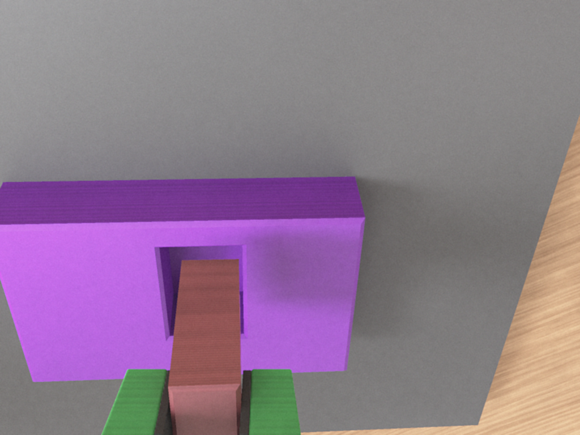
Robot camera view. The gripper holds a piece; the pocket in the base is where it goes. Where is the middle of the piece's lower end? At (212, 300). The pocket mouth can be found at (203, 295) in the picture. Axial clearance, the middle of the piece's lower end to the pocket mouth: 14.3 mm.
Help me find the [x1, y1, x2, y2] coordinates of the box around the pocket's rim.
[158, 247, 244, 338]
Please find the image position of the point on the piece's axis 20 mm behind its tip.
(210, 360)
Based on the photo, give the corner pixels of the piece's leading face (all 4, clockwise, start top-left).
(185, 261), (235, 259), (237, 336), (191, 337)
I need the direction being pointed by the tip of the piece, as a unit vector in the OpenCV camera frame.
[-0.07, -0.53, 0.84]
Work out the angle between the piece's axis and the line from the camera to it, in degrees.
39
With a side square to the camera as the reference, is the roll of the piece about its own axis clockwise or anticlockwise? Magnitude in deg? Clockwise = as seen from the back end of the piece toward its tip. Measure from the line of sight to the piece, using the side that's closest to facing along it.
4° anticlockwise
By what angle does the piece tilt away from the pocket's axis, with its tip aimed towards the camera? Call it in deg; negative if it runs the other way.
-6
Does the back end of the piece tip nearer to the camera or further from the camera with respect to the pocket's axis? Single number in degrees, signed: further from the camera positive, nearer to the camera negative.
-6
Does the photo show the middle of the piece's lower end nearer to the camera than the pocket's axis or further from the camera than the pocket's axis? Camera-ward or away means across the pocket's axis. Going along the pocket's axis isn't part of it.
Nearer
